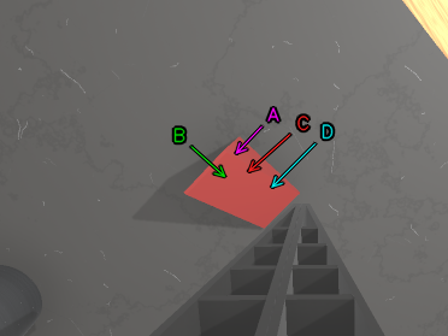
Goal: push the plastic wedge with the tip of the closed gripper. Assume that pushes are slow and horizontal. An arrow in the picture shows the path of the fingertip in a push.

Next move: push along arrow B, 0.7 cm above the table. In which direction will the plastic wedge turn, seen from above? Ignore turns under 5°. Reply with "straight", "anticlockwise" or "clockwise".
anticlockwise
